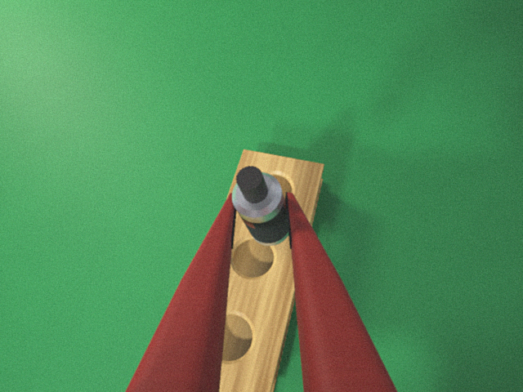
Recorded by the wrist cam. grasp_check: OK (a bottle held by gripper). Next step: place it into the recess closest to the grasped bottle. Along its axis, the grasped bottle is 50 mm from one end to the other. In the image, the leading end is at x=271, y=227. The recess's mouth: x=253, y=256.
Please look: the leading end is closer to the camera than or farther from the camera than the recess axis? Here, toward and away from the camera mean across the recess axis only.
closer
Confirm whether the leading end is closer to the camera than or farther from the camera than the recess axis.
closer
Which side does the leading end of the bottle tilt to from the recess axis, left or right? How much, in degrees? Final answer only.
right, 6°
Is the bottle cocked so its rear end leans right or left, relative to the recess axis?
left
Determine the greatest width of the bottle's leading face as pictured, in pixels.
34 px
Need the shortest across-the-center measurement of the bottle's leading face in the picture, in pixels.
31 px
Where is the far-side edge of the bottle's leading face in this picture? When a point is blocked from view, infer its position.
x=267, y=212
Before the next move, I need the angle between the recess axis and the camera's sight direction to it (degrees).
20°
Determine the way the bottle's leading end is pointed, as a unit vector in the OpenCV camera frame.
[0.18, 0.43, 0.89]
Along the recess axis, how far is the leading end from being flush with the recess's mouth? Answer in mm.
41.0 mm
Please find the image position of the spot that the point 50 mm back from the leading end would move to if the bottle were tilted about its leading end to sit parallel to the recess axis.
x=263, y=172
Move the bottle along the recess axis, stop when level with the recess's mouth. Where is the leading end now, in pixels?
x=275, y=256
